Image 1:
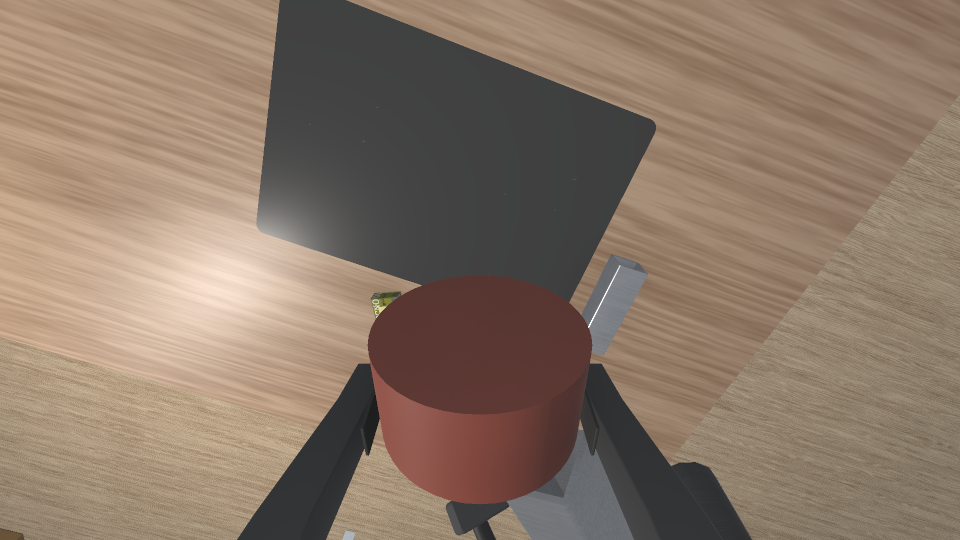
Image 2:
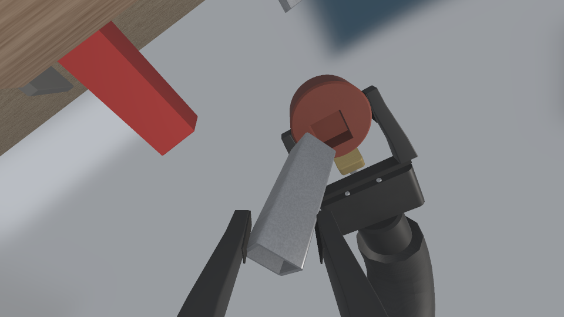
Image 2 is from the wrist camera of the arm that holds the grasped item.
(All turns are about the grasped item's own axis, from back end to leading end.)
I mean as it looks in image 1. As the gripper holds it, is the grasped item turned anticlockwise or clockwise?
anticlockwise

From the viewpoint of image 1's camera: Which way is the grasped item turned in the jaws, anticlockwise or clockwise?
anticlockwise

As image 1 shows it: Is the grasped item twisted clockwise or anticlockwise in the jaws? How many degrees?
anticlockwise, 27°
